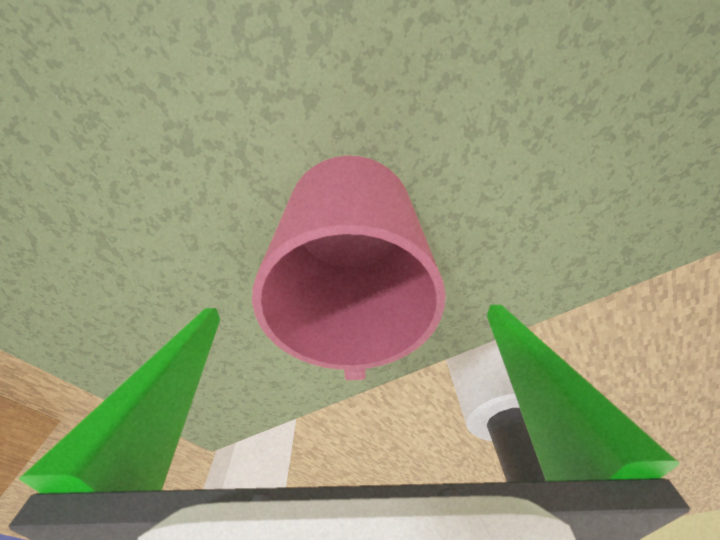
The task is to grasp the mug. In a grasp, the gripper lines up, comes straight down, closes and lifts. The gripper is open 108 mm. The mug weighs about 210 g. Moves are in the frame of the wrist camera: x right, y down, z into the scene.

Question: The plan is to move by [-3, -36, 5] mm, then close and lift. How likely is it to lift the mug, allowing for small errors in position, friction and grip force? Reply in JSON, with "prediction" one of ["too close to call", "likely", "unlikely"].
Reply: {"prediction": "too close to call"}

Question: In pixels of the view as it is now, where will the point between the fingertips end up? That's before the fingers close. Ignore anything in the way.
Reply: [348, 224]

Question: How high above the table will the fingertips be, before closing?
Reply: 63 mm

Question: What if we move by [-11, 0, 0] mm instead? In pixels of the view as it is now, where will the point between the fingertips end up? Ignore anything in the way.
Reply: [327, 312]

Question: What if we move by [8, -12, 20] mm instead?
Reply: [372, 280]
